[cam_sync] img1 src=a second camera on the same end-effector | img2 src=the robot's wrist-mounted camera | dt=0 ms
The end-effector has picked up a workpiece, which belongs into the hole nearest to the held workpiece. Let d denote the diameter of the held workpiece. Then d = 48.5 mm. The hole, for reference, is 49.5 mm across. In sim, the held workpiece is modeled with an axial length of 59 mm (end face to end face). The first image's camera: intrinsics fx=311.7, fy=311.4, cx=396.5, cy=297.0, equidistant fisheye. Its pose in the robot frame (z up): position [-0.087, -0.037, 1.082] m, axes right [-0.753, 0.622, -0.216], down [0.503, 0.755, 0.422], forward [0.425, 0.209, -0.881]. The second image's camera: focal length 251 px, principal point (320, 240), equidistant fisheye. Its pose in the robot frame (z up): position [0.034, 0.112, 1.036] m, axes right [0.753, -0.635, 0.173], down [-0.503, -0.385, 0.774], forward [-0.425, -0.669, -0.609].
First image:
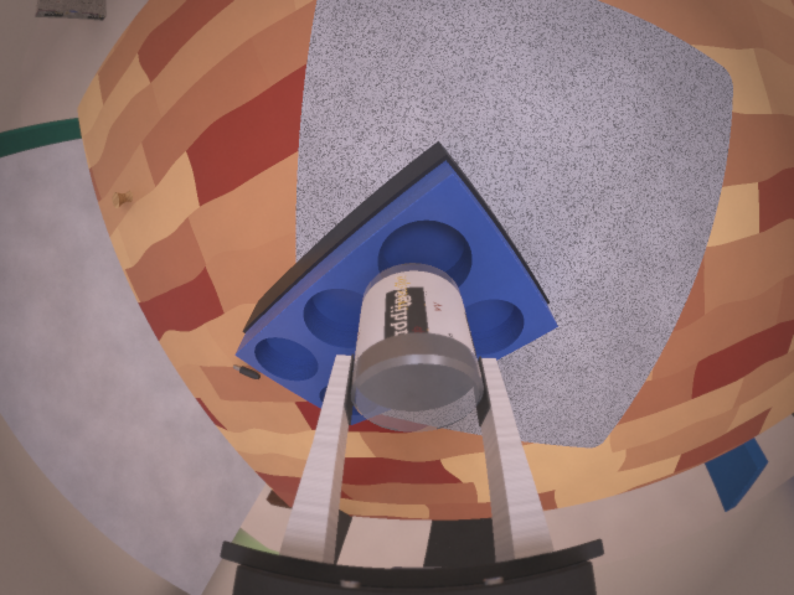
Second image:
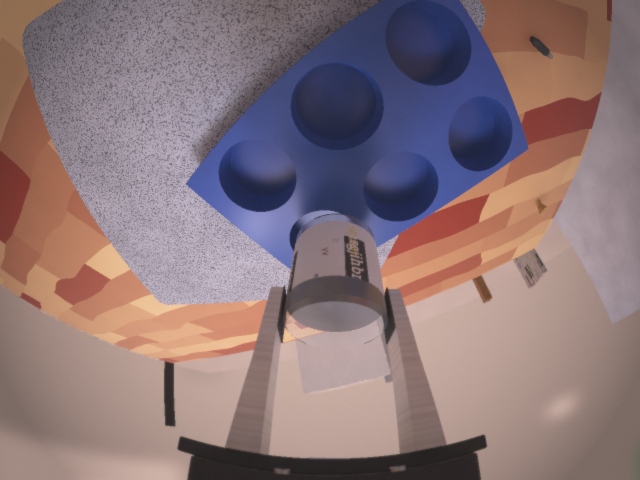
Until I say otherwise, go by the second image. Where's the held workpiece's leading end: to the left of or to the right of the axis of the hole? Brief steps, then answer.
Leading end at (335, 244), hole at (324, 240)
Gap along the axis ≈ 18.1 mm
Pushed straight in, it lands at (335, 226)
Its miss has a component of 10.7 px to the right
Scale that way ≈ 1.46 px/mm
Offset = 10.7 / 1.46 = 7.3 mm
=> Right
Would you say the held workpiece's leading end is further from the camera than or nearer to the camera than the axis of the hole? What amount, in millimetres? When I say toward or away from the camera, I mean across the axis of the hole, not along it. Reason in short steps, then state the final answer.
The second image: leading end at (335, 244), hole at (324, 240)
The first image: leading end at (411, 303), hole at (425, 263)
Let g be the gap along the axis, d the offset away from the second image's camera, and s the offset to the right in the second image
s ≈ 7.3 mm
In the second image it looks 2.2 mm out along the axis: 0.63 g + 0.78 d - 0.03 s = 2.2
In the first image it looks 18.8 mm out along the axis: 0.54 g - 0.84 d - 0.08 s = 18.8
Solving: g = 18.0 mm, d = -11.5 mm
=> Nearer, 11.5 mm
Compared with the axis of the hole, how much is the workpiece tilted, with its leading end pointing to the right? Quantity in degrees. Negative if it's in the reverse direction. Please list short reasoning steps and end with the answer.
Leading end at (335, 244)
50 mm back along its center line: (335, 313)
If it were straight, that would be at (338, 311)
The difference has a component of 2.7 px to the left
At about 2.11 px/mm, that's 2.7 / 2.11 = 1.3 mm
Its back end leans asin(1.3 / 50) = 1° that way, so its leading end points to the right
=> +1
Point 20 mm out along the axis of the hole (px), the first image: (427, 286)
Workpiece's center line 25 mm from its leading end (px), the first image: (414, 338)
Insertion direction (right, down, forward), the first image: [0.02, -0.63, 0.78]
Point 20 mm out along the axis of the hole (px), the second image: (324, 260)
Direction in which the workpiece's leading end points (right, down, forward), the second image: [0.05, -0.65, 0.76]
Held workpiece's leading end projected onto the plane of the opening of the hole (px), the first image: (411, 281)
